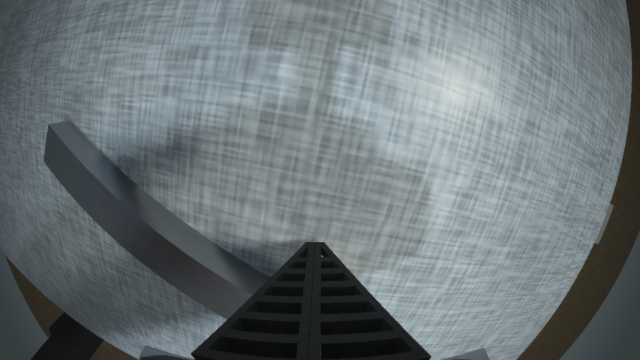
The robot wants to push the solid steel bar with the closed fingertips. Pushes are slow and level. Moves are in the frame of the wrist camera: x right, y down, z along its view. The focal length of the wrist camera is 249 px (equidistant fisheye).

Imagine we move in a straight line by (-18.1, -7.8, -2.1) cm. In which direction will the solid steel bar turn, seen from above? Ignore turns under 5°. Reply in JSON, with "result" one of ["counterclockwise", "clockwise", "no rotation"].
{"result": "no rotation"}
